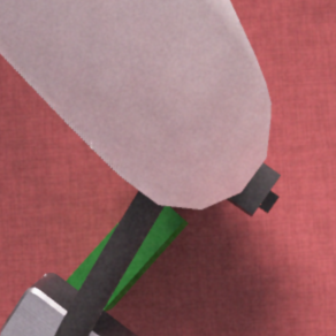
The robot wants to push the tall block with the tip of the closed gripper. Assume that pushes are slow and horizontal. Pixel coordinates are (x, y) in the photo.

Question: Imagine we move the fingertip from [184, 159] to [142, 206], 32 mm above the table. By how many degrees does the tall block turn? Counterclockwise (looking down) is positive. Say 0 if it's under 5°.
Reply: 6
